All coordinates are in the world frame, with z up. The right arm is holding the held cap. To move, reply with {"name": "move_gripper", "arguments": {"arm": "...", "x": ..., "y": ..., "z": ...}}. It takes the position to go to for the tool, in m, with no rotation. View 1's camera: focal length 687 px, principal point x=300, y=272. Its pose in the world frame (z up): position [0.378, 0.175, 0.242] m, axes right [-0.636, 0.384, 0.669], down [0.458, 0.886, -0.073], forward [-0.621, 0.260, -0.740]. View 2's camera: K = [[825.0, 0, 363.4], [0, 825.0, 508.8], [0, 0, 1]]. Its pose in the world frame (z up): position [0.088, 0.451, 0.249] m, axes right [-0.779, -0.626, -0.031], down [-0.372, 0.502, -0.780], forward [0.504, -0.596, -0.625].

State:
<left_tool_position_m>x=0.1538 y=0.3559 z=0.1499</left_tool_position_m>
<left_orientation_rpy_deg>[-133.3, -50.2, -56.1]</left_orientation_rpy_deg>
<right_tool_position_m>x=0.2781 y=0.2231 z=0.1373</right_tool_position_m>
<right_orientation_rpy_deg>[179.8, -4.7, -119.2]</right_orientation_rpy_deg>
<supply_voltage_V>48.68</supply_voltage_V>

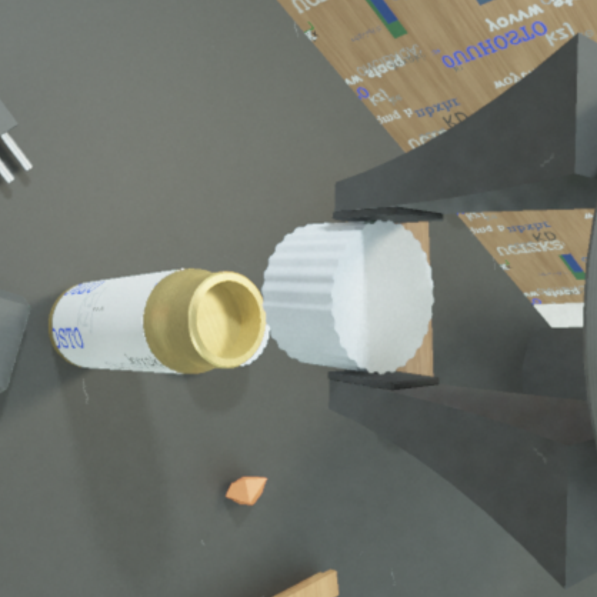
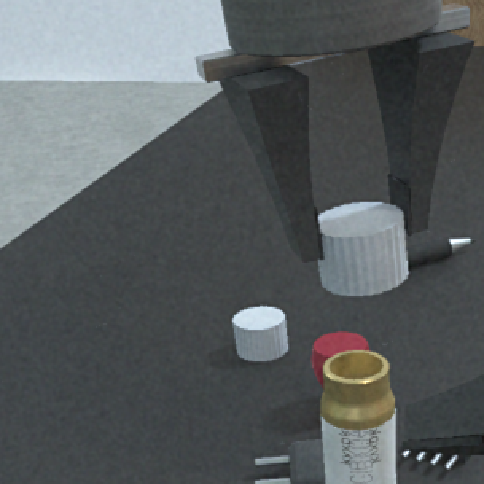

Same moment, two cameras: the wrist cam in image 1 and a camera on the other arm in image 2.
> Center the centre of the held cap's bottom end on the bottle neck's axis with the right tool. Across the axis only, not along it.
{"name": "move_gripper", "arguments": {"arm": "right", "x": 0.2798, "y": 0.2282, "z": 0.1373}}
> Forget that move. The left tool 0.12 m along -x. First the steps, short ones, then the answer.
Now at x=0.1538 y=0.3559 z=0.1499
Move by x=-0.1200 y=0.0000 z=0.0000
x: 0.1538 - 0.1200 = 0.0338
y: 0.3559 + 0.0000 = 0.3559
z: 0.1499 + 0.0000 = 0.1499
Final answer: {"name": "move_gripper", "arguments": {"arm": "left", "x": 0.0338, "y": 0.3559, "z": 0.1499}}
